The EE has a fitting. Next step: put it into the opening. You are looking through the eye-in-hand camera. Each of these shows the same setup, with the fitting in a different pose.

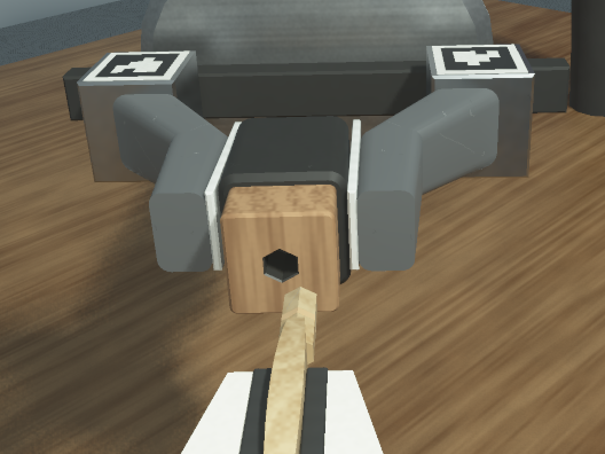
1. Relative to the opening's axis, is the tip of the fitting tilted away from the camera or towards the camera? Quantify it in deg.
0.0°
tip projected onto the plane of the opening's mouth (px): x=304, y=273
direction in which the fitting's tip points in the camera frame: [0.01, -0.38, 0.92]

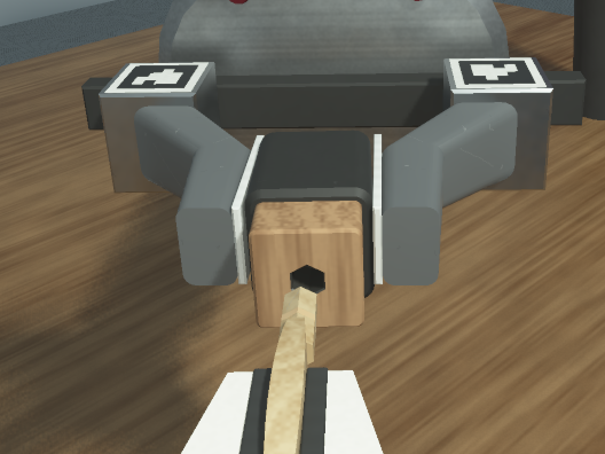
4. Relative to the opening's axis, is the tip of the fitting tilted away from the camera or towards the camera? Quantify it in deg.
0.0°
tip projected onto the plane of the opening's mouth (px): x=304, y=272
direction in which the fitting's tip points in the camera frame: [0.01, -0.38, 0.92]

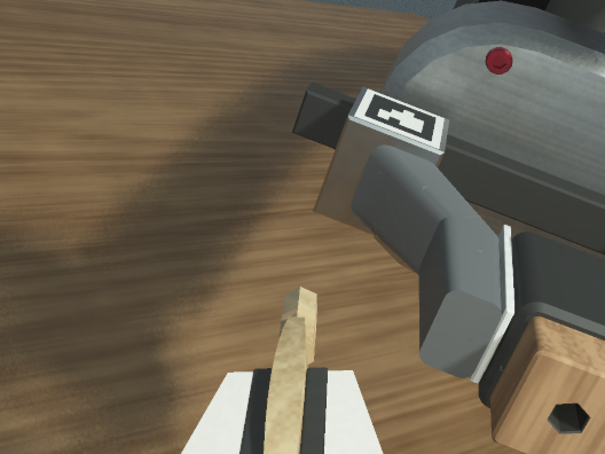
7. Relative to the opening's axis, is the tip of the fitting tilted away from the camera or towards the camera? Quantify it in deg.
towards, 2.9°
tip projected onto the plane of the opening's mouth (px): x=302, y=299
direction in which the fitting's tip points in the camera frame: [0.01, -0.38, 0.92]

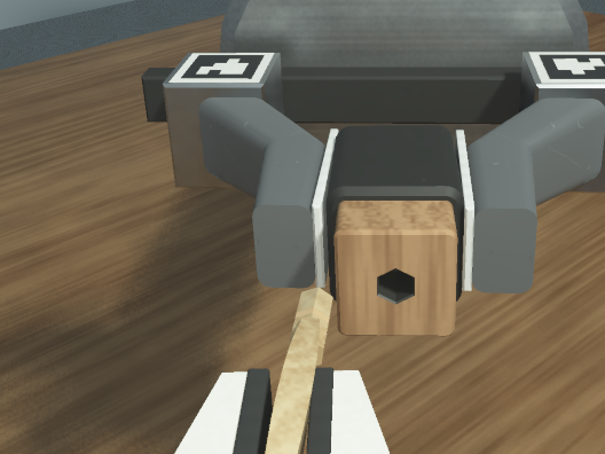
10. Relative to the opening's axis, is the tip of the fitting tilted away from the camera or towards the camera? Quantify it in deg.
towards, 0.2°
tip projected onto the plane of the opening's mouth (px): x=316, y=300
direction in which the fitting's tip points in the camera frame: [0.10, -0.38, 0.92]

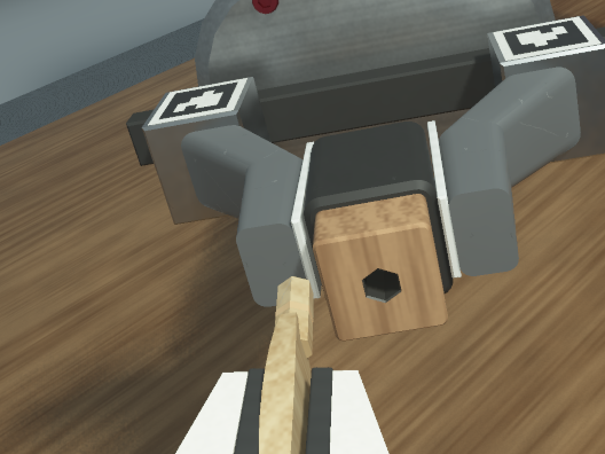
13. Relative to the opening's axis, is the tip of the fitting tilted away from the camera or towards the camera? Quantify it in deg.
towards, 8.2°
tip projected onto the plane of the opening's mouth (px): x=297, y=279
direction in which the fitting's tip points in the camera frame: [-0.02, -0.51, 0.86]
